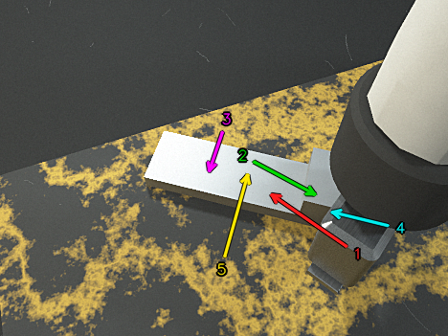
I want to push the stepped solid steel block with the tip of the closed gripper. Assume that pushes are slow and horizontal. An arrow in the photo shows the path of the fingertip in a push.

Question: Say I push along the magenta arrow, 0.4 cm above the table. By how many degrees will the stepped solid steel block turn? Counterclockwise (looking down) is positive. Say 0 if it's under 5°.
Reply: 25

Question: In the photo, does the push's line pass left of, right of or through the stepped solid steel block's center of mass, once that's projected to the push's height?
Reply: Left of it

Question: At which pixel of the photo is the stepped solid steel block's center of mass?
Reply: [267, 180]

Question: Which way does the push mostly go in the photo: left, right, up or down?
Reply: down

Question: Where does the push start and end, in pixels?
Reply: From [222, 132] to [209, 170]
